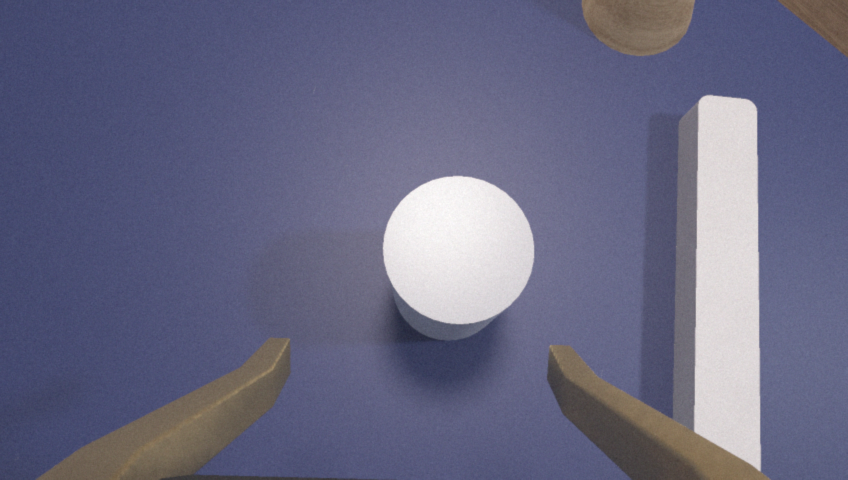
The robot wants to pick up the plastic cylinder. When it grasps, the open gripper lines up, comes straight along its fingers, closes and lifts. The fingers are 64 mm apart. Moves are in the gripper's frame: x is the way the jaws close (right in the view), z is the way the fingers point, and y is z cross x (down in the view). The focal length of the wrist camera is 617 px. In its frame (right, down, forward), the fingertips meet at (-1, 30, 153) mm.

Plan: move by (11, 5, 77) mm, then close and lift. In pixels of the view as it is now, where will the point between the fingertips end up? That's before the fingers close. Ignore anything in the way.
(451, 292)

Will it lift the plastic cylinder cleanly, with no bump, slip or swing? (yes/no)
yes
